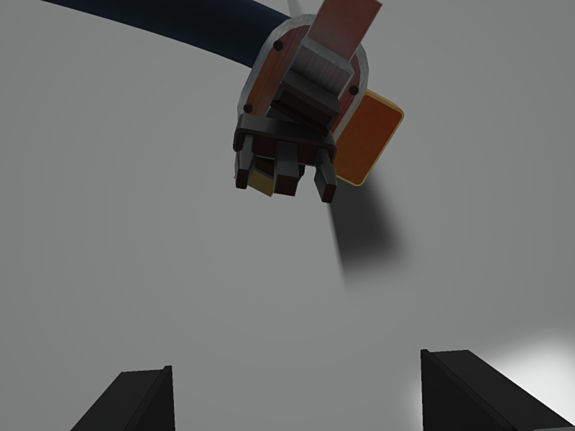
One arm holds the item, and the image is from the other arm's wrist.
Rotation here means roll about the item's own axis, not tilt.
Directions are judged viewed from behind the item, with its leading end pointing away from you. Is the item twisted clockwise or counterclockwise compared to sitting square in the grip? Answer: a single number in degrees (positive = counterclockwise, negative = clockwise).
-17
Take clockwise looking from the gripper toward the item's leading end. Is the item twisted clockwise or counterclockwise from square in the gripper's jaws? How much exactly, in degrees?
clockwise, 17 degrees
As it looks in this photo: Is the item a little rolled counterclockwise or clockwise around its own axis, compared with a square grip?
counterclockwise
